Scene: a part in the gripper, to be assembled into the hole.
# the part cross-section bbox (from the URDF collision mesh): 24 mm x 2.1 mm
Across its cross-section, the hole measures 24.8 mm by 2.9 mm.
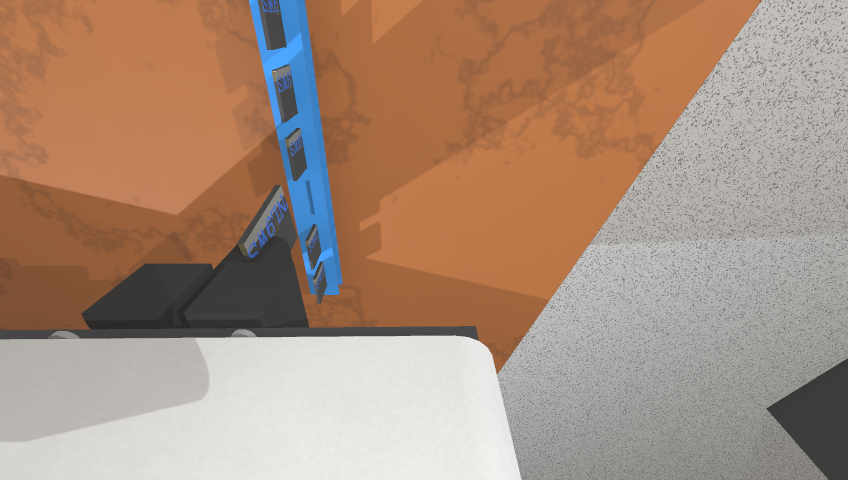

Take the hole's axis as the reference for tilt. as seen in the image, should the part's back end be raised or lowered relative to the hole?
it should be raised.

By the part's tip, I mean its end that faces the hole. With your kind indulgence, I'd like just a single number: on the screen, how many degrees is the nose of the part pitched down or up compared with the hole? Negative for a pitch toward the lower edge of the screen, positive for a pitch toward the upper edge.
+6°

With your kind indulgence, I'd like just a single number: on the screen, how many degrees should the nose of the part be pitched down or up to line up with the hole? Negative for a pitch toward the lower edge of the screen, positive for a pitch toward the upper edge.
-6°

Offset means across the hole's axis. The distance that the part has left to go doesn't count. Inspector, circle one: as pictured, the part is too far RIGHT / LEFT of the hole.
Right

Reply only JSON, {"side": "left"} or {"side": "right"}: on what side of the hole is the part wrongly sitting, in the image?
{"side": "right"}

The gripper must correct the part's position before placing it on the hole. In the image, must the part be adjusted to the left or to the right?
To the left

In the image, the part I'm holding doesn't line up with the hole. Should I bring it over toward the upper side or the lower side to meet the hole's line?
lower

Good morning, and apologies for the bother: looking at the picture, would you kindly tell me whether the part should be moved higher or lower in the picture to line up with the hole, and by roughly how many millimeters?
Lower, by 36 mm
